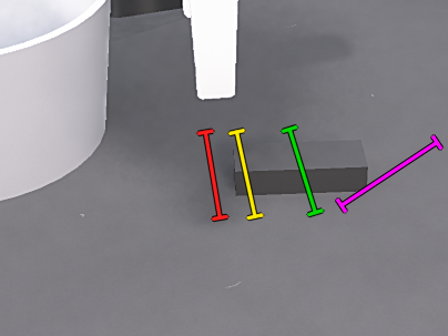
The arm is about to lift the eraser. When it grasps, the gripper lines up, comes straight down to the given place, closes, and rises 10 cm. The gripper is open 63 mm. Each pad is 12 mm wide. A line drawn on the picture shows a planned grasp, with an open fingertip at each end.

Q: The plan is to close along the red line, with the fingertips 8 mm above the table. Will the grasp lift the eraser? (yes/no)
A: no
